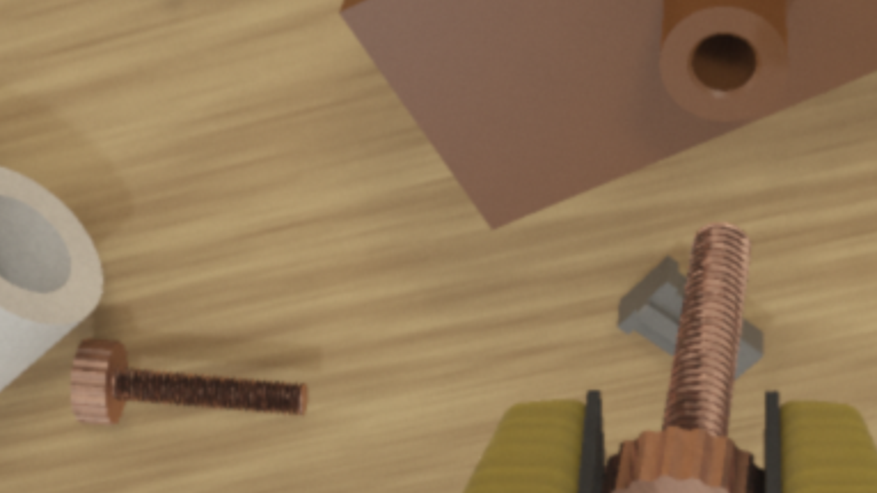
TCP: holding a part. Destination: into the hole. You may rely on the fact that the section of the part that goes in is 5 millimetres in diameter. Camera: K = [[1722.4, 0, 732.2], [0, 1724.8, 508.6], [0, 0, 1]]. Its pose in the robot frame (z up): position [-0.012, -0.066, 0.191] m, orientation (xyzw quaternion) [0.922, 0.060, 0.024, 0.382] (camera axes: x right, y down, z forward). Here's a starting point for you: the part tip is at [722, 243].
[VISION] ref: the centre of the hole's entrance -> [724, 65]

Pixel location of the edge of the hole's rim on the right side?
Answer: [756, 65]
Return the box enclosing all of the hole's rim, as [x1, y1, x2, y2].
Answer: [691, 36, 756, 93]
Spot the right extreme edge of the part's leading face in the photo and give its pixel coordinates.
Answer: [751, 245]
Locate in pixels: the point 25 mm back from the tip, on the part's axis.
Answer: [688, 470]
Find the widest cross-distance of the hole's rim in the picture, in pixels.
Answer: 65 px
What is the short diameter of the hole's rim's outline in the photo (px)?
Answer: 57 px
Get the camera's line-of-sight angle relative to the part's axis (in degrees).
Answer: 41°
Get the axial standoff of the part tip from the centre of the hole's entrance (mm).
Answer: 17.1 mm
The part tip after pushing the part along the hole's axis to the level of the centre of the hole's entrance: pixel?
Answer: [723, 128]
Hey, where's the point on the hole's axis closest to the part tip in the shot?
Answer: [722, 179]
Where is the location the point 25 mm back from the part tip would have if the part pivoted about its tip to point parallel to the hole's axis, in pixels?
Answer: [719, 452]
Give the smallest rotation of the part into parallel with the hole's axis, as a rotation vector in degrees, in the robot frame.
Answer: [-5, 5, 0]
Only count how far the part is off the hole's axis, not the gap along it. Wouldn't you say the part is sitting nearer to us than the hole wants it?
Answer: No
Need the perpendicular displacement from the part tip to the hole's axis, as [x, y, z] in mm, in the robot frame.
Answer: [-0.7, 6.2, 0.0]
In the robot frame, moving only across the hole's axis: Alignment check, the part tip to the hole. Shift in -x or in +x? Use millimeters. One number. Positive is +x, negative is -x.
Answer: -0.7
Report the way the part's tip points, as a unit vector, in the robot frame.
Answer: [0.08, 0.09, -0.99]
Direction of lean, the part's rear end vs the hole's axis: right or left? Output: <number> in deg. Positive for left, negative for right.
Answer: 5
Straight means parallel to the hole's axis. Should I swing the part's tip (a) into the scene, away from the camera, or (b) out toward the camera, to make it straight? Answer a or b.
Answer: a
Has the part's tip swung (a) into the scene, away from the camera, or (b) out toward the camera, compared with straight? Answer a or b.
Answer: b
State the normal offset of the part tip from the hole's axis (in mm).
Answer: 6.3 mm
